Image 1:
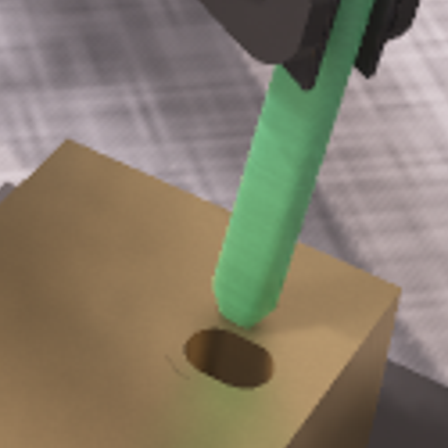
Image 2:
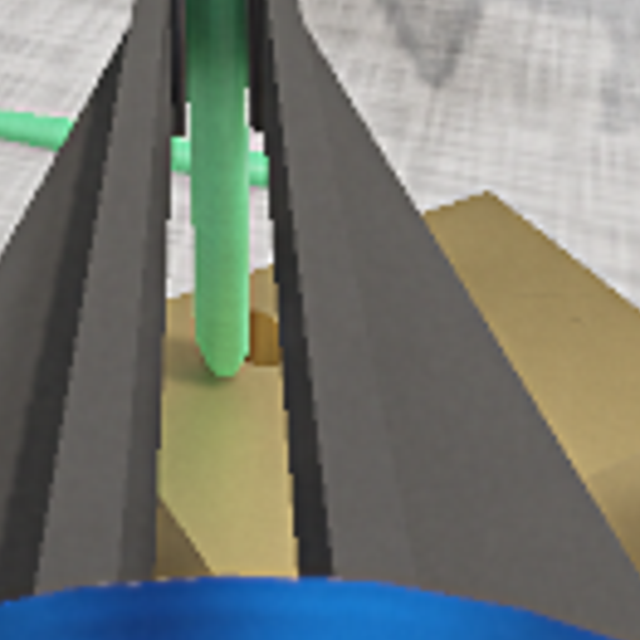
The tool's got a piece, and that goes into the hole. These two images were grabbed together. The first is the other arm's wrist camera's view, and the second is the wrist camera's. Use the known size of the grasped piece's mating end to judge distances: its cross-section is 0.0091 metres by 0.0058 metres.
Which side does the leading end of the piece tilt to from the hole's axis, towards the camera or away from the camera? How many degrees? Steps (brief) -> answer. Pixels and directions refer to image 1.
Leading end at (238, 314)
30 mm back along its center line: (289, 145)
If it were straight, that would be at (265, 139)
The difference has a component of 0.3 px towards the camera
At about 5.02 px/mm, that's 0.3 / 5.02 = 0.1 mm
Its top leans asin(0.1 / 30) = 0° that way
Answer: 0°
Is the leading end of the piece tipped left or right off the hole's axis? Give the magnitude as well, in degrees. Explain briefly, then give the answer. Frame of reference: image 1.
Leading end at (238, 314)
30 mm back along its center line: (289, 145)
If it were straight, that would be at (265, 139)
The difference has a component of 24.9 px right
At about 8.14 px/mm, that's 24.9 / 8.14 = 3.1 mm
Its top leans asin(3.1 / 30) = 6° that way, so its leading end points left
Answer: Left, 6°
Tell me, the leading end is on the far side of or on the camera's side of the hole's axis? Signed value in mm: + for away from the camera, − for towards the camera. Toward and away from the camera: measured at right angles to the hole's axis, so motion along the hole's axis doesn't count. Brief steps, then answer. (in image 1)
Image 1: leading end at (238, 314), hole at (229, 358)
Image 2: leading end at (222, 364), hole at (257, 337)
Let g be the gap along the axis, d the offset away from image 1's camera, and s the offset to the right in image 1
s ≈ 0.2 mm
In image 1 it looks 5.9 mm out along the axis: 0.71 g + 0.7 d = 5.9
In image 2 it looks -4.1 mm out along the axis: 0.75 g - 0.56 d + 0.35 s = -4.1
Solving: g = 0.4 mm, d = 8.0 mm
Answer: 8.0
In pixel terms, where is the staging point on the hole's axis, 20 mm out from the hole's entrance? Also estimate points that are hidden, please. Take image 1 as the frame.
(247, 243)
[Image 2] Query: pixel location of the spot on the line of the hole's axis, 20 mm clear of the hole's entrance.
(268, 222)
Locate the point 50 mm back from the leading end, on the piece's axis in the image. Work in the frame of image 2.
(216, 33)
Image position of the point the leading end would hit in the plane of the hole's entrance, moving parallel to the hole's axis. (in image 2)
(221, 366)
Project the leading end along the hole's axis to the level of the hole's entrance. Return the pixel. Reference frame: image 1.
(237, 316)
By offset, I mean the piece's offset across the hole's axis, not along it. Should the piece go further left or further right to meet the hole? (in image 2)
right
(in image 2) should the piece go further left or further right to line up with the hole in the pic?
further right
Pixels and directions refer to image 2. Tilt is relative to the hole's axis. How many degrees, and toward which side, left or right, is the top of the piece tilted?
5 degrees, left
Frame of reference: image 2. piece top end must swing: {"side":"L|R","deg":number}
{"side":"R","deg":5}
